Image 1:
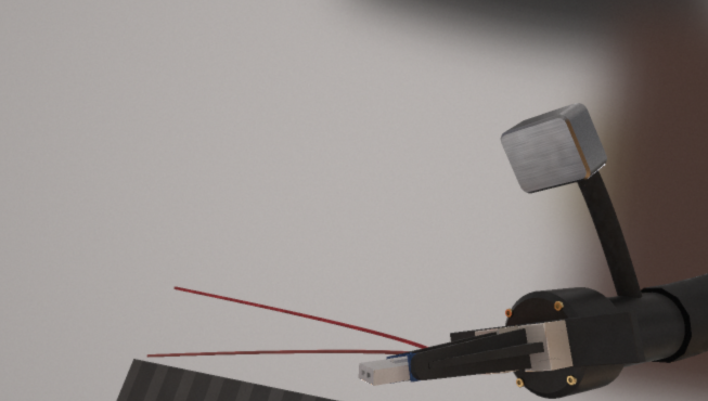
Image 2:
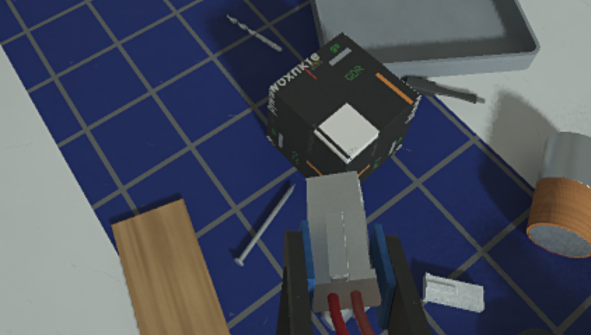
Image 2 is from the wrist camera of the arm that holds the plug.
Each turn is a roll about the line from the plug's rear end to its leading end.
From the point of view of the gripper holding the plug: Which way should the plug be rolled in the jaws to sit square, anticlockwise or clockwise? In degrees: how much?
17 deg clockwise
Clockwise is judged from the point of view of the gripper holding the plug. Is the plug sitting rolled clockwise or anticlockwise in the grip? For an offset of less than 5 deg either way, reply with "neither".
anticlockwise
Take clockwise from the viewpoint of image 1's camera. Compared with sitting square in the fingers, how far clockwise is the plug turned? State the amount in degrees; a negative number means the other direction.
17
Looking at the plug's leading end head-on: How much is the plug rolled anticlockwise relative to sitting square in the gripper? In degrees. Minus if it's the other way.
-17
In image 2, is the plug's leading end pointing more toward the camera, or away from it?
away
